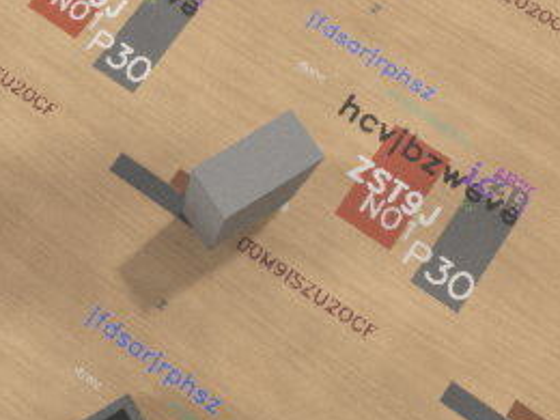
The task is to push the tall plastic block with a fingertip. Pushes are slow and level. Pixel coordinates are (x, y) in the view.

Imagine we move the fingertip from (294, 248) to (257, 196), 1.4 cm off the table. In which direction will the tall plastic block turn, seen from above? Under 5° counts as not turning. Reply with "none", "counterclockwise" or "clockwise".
counterclockwise
